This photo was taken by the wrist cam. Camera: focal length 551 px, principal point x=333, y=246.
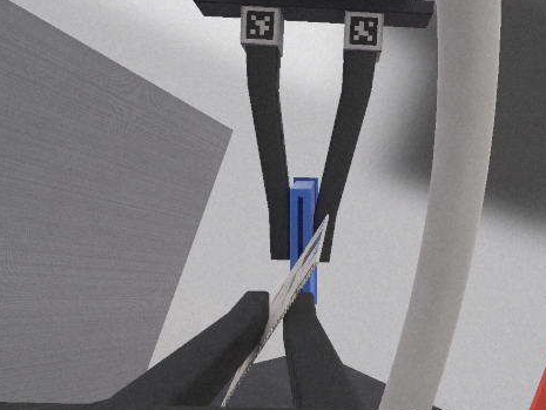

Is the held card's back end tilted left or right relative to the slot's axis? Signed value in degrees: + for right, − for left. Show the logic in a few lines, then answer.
Tip at x=295, y=265
50 mm back along its center line: x=282, y=300
If it were straight, that would be at x=284, y=300
The difference has a component of 1.9 px left
At about 2.82 px/mm, that's 1.9 / 2.82 = 0.7 mm
Its back end leans asin(0.7 / 50) = 1° that way, so its tip points right
Final answer: -1
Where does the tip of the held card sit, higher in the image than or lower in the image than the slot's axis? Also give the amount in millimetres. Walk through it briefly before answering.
Tip at x=295, y=265, slot at x=300, y=258
Gap along the axis ≈ 0.3 mm
Pushed straight in, it lands at x=295, y=265
Its miss has a component of 6.5 px down in the image
Scale that way ≈ 2.2 px/mm
Offset = 6.5 / 2.2 = 3.0 mm
Final answer: 3.0 mm lower
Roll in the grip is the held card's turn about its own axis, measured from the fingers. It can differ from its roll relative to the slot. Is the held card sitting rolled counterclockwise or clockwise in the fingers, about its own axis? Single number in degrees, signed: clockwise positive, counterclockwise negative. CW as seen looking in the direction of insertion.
32
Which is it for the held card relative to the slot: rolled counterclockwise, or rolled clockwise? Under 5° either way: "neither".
clockwise
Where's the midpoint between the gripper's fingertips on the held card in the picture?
x=279, y=306
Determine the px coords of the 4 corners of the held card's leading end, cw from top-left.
x=325, y=216, x=327, y=218, x=266, y=312, x=264, y=311
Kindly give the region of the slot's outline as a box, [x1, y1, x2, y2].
[297, 196, 303, 318]
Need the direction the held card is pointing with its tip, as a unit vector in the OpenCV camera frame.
[0.03, -0.21, 0.98]
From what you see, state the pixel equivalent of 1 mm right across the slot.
2.3
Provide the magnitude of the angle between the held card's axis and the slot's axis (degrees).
1
